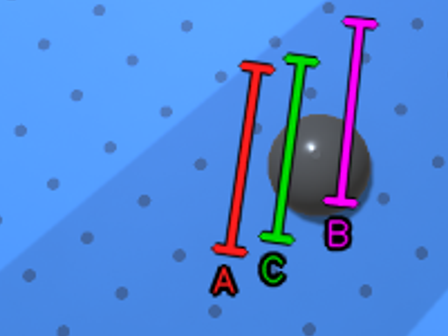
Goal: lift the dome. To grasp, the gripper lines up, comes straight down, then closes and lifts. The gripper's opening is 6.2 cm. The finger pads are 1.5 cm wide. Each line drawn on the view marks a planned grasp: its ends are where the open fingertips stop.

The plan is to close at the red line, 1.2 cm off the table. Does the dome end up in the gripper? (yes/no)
no
